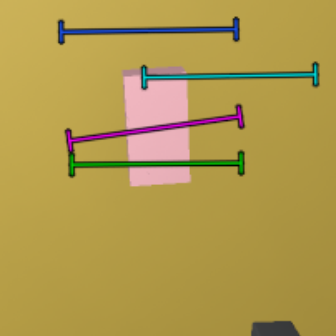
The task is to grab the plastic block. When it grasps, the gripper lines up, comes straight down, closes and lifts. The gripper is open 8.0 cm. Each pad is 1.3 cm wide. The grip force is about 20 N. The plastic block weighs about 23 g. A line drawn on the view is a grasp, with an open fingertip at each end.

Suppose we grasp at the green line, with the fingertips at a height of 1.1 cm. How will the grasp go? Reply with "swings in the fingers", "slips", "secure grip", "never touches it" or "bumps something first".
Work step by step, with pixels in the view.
Open fingertips: [71, 164] and [241, 163]
Way in: clear.
The fingers overlap it by 0.7 cm from their tips.
Width at the pads: 2.8 cm
Once gripped, the pads press on it head-on.
Weight: about 23 g
Center of mass: [156, 125], 1.8 cm horizontally from the middle of where it's gripped
The pads can hold that.
Answer: secure grip
